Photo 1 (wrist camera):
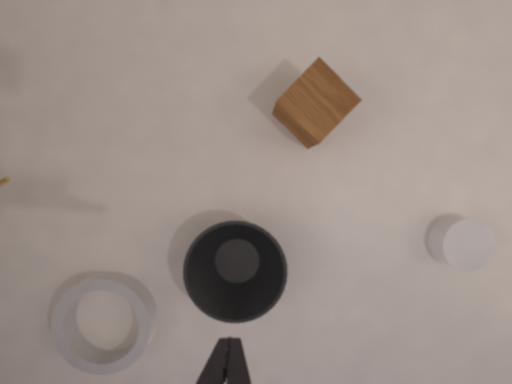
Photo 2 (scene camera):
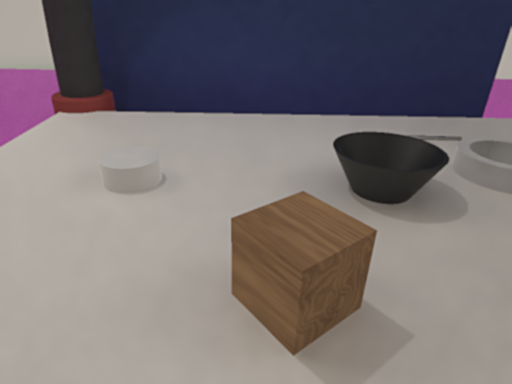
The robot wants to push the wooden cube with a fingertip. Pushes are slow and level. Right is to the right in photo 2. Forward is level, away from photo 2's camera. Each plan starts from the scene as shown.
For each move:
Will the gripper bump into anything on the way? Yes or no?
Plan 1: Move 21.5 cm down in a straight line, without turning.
Yes
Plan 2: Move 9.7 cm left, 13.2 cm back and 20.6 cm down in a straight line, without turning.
Yes
